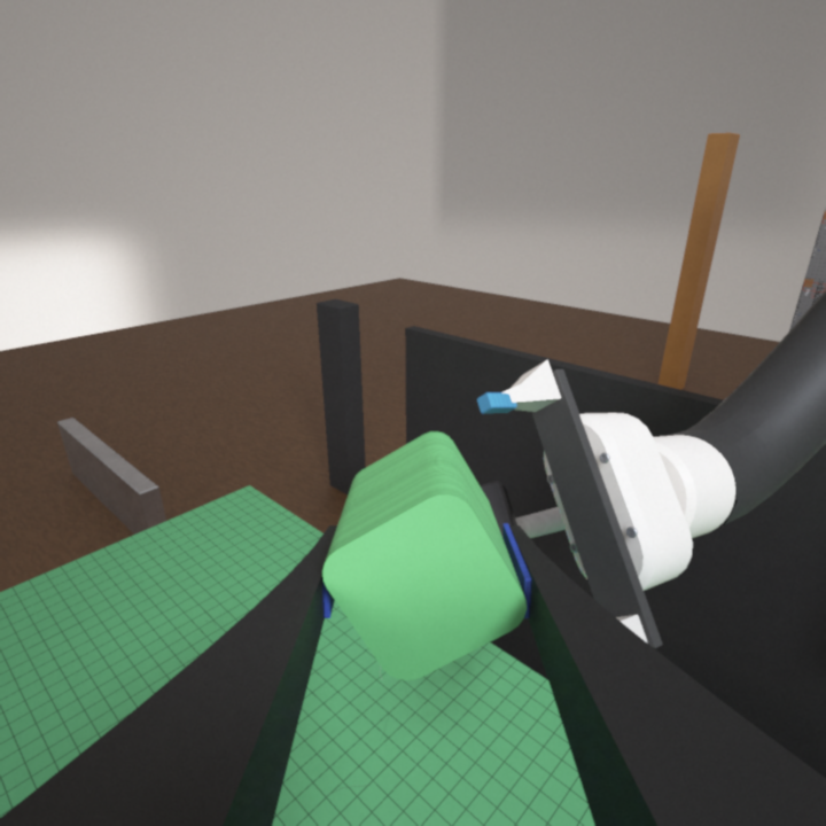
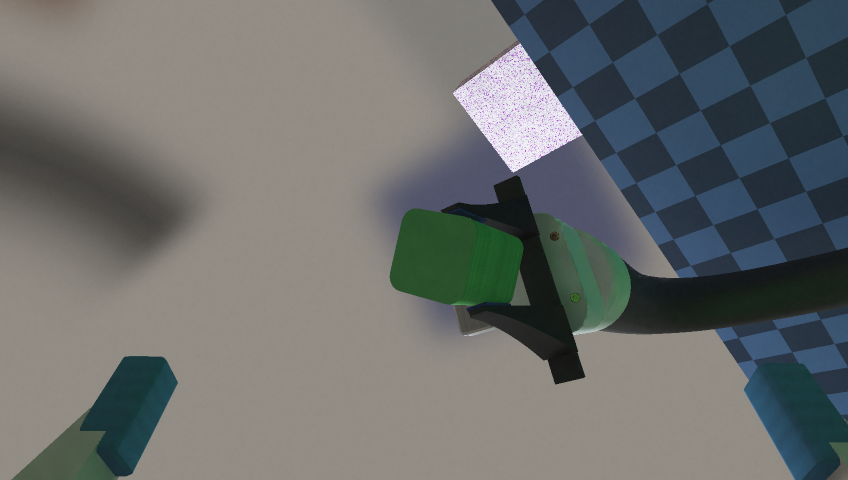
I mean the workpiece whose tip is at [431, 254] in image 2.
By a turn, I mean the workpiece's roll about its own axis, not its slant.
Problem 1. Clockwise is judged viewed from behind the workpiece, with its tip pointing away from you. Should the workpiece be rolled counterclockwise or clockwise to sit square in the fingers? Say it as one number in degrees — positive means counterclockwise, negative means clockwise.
-31
